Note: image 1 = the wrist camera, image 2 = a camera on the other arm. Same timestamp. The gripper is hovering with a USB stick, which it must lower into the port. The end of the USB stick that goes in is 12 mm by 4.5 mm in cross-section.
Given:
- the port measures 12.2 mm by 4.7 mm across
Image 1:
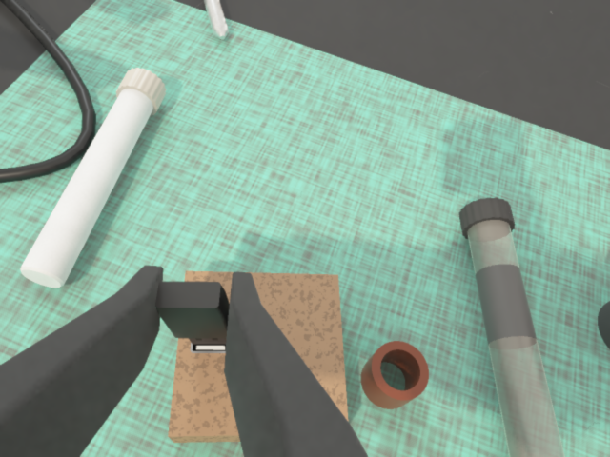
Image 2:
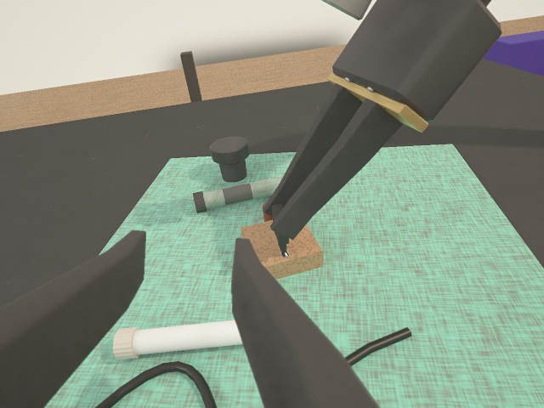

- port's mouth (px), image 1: [210, 344]
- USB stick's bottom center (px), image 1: [210, 337]
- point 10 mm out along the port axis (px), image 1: [209, 335]
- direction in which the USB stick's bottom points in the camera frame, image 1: [-0.02, 0.50, 0.87]
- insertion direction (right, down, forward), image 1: [-0.12, 0.50, 0.86]
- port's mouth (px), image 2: [284, 251]
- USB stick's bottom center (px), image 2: [282, 248]
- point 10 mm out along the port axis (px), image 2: [282, 242]
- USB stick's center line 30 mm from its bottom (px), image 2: [280, 220]
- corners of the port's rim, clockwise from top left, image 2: [279, 247], [284, 246], [289, 255], [283, 257]
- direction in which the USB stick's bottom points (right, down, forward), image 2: [0.08, 0.77, 0.63]
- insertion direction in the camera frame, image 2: [0.11, 0.83, 0.55]
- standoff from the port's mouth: 4.2 mm
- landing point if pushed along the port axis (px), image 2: [282, 252]
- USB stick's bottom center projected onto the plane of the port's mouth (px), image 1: [211, 341]
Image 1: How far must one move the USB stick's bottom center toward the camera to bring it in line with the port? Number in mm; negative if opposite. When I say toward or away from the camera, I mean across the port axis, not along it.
1.0
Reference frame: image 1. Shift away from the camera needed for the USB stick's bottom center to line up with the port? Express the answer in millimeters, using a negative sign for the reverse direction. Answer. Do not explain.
-1.0
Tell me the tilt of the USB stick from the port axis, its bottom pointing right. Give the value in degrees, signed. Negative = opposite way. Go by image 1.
6
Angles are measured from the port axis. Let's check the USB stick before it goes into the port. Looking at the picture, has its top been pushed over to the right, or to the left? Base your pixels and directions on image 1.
Left
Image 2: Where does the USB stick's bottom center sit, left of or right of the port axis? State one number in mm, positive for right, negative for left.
-0.9
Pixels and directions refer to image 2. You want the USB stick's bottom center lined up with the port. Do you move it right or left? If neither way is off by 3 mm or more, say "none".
none
